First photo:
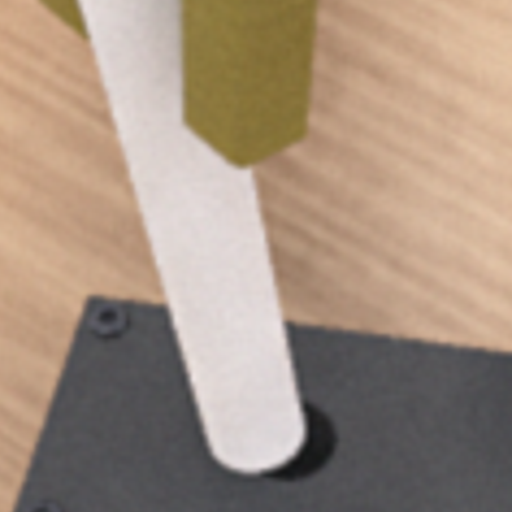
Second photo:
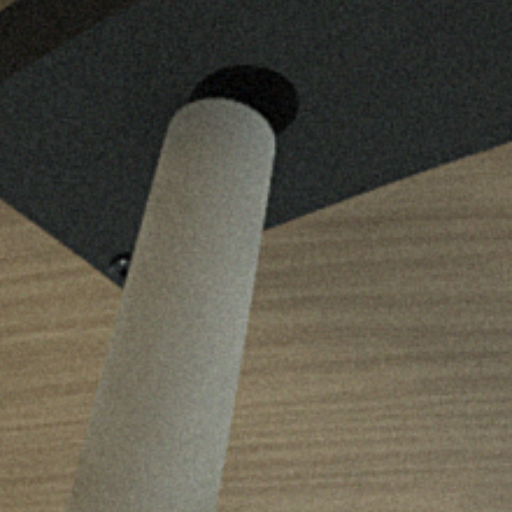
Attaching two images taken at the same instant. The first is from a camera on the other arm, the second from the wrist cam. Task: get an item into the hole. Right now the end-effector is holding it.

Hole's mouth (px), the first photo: (290, 439)
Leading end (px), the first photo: (257, 434)
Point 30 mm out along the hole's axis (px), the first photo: (275, 334)
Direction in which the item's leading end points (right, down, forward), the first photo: [0.04, 0.65, 0.76]
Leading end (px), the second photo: (221, 140)
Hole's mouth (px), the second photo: (244, 105)
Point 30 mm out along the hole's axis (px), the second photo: (263, 276)
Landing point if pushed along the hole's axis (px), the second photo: (219, 126)
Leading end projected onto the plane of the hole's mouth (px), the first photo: (258, 443)
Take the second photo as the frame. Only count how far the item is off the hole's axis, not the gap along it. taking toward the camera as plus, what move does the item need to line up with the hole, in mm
+3.7 mm
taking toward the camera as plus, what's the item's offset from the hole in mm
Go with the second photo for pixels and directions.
-3.7 mm
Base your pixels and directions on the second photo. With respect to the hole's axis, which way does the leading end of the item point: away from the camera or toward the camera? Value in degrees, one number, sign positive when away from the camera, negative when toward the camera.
+7
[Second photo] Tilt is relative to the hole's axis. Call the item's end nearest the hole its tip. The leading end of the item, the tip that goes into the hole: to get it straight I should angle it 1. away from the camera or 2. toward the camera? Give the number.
2
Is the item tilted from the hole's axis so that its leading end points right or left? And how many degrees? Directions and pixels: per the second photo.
Right, 11°
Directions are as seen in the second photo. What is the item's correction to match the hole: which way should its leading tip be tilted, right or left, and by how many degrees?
Left, 11 degrees
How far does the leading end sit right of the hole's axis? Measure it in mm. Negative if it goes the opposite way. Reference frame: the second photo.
-3.7
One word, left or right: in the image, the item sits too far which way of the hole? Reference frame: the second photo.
left
